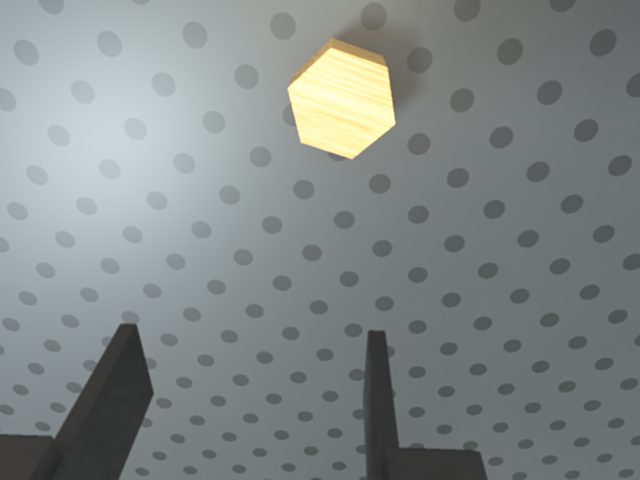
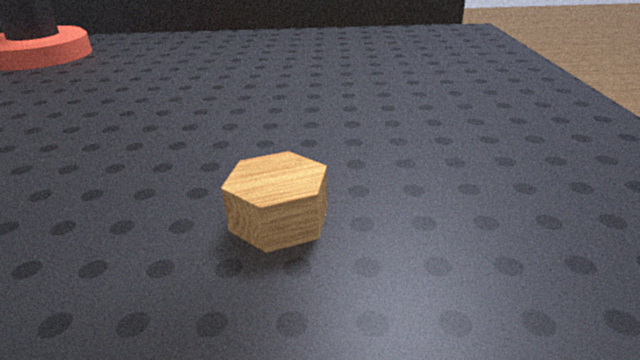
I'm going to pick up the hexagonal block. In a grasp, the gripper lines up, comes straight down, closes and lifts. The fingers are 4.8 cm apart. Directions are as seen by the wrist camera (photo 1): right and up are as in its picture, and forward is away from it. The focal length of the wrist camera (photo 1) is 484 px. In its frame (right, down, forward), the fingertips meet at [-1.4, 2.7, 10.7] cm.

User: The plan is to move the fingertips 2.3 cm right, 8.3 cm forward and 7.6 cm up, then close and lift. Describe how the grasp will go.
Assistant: It's held firmly, and lifts cleanly.

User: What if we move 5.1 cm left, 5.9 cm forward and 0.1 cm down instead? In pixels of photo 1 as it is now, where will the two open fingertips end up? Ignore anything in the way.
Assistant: [60, 317] and [199, 321]

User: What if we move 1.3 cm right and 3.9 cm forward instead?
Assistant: [236, 326] and [395, 330]

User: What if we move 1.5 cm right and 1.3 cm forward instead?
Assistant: [227, 344] and [421, 350]

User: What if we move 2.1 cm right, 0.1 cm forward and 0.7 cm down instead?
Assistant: [240, 387] and [457, 393]

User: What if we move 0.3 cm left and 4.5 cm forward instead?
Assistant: [189, 323] and [342, 327]
